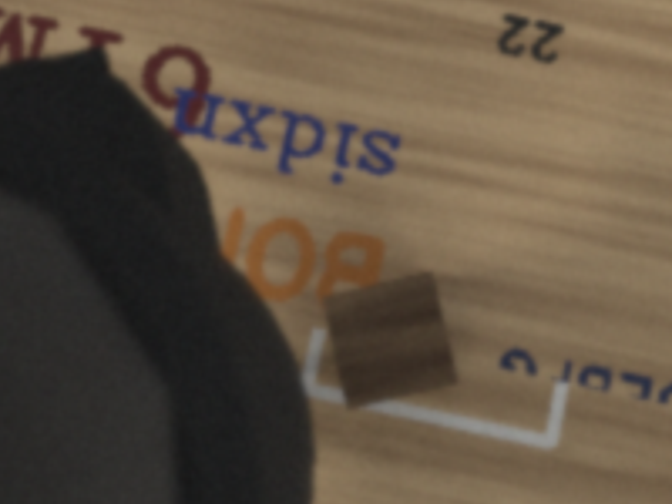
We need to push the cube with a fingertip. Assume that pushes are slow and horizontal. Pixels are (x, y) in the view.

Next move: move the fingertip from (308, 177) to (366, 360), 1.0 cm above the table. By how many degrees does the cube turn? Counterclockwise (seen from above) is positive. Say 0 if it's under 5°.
44

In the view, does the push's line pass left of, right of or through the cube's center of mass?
Left of it

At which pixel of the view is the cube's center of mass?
(389, 341)

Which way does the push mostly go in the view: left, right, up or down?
down
